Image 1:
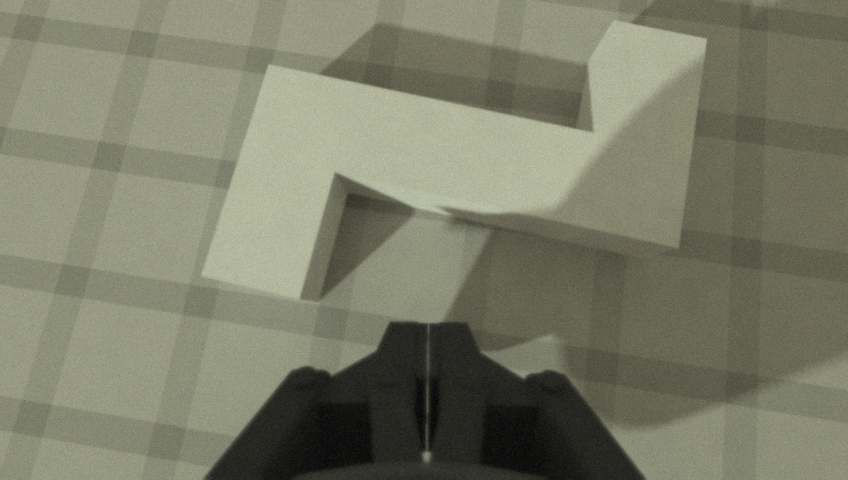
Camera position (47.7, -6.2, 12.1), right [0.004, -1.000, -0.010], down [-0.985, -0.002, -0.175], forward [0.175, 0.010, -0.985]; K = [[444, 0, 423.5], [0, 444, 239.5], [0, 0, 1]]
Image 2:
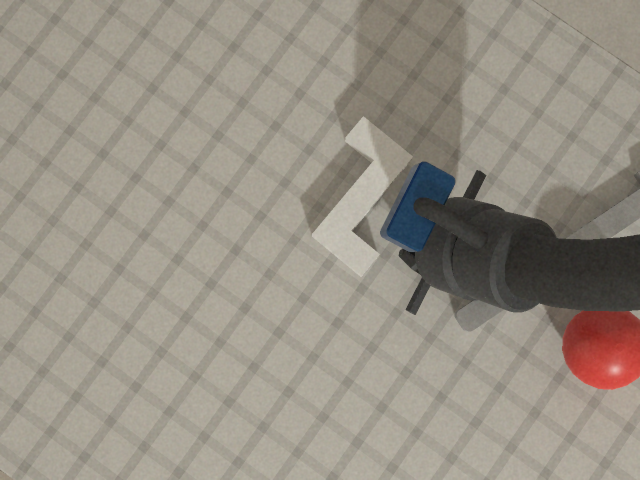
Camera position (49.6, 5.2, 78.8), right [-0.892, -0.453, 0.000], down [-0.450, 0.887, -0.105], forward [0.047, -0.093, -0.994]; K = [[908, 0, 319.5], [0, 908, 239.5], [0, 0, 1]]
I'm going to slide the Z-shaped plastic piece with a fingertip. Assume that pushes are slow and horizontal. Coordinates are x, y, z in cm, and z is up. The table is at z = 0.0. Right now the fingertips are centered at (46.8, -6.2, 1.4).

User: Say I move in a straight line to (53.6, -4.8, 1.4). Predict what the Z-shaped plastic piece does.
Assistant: It slides, and turns clockwise by about 25° (seen from above).
